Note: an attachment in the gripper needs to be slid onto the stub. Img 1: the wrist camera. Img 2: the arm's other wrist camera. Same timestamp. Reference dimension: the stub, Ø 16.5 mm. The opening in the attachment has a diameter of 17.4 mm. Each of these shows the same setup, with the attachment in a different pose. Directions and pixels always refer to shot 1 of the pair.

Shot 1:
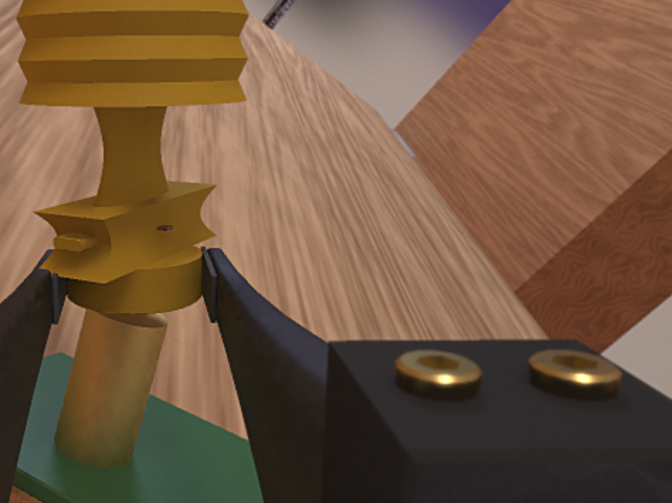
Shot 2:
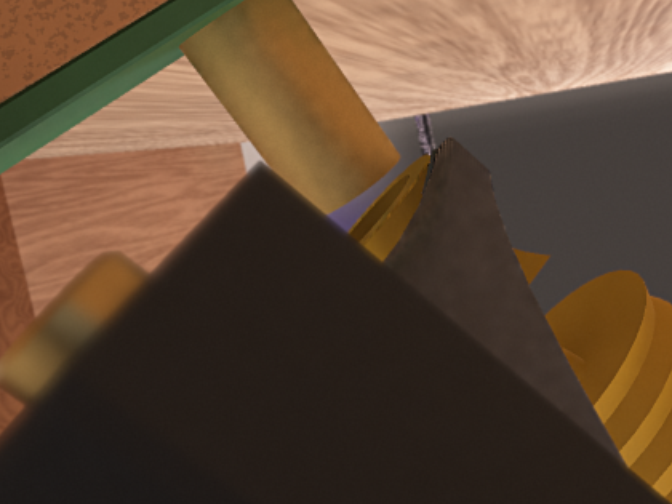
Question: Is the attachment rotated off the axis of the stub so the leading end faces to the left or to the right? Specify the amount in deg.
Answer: Right, 14°
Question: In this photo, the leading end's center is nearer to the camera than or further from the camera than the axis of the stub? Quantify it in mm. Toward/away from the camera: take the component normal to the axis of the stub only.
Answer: Nearer, 3.5 mm
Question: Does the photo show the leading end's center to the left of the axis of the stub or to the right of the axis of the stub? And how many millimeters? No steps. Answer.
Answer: Right, 0.3 mm
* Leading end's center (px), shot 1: x=134, y=294
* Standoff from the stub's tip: 4.7 mm

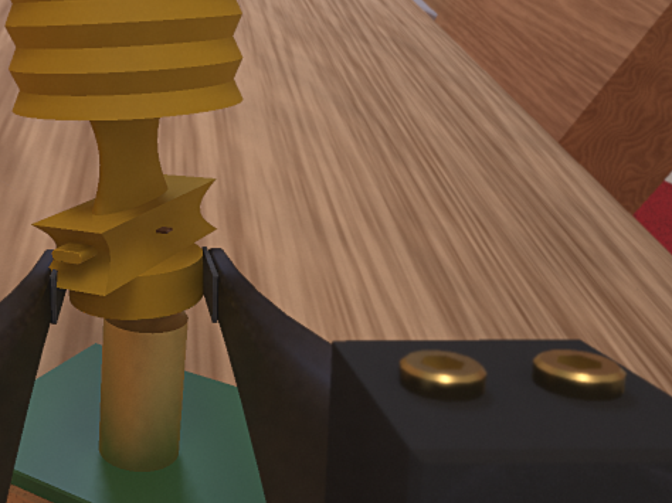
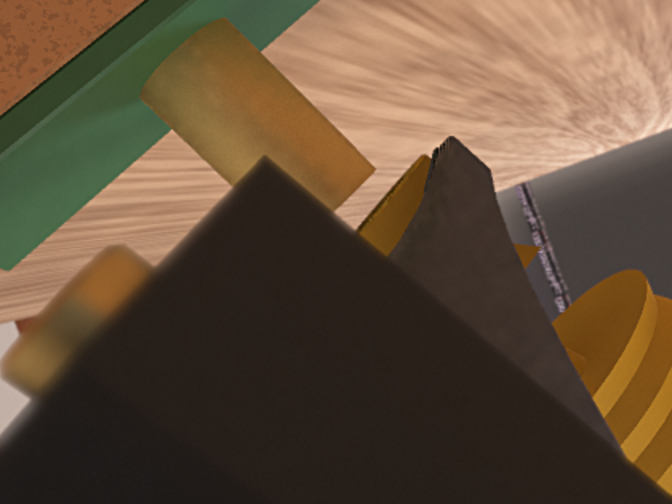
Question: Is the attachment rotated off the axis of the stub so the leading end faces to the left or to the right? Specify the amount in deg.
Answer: Right, 5°
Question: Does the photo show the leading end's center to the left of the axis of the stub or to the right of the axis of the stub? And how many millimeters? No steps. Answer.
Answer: Left, 2.0 mm
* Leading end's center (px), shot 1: x=136, y=295
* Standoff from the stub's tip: 4.3 mm
